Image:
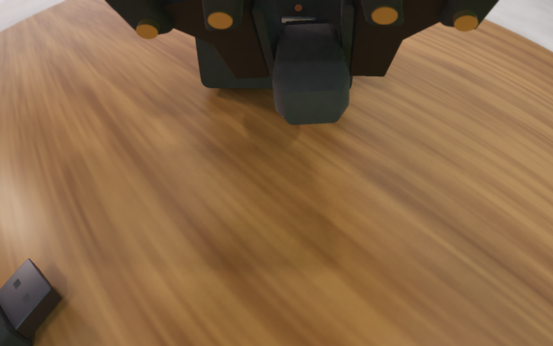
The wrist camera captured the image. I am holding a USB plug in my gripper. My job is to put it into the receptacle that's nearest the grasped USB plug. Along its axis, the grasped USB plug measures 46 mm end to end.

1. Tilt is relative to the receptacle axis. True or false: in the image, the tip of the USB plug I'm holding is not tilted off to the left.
False
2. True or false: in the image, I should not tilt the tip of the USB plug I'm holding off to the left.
True
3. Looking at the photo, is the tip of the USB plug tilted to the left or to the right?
To the left.
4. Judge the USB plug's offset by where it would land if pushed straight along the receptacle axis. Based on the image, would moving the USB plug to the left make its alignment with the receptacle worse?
No
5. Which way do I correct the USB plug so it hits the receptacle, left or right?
left
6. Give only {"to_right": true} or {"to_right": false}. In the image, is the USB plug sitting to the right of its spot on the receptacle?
{"to_right": true}
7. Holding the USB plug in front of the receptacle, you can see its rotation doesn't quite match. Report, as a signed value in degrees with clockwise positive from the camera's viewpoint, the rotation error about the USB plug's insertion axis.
-4 degrees
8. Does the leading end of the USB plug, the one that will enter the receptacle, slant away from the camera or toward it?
away
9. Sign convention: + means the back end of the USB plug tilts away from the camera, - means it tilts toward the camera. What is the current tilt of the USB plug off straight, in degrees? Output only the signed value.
-3
